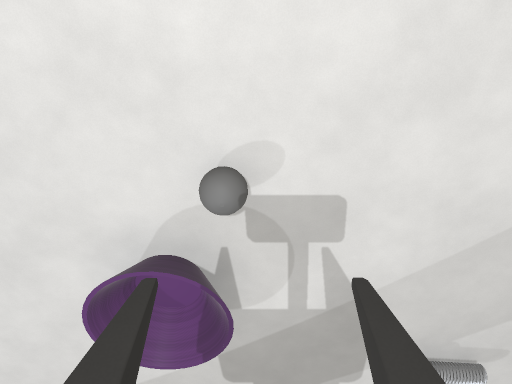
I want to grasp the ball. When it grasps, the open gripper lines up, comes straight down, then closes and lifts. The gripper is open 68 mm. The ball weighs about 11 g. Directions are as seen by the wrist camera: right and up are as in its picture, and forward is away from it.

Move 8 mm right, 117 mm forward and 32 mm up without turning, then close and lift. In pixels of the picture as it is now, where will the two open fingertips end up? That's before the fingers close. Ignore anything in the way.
[215, 191] and [319, 191]

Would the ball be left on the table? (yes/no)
yes

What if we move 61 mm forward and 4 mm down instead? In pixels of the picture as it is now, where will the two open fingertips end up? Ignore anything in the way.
[187, 261] and [322, 261]

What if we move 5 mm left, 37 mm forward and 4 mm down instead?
[167, 270] and [320, 270]
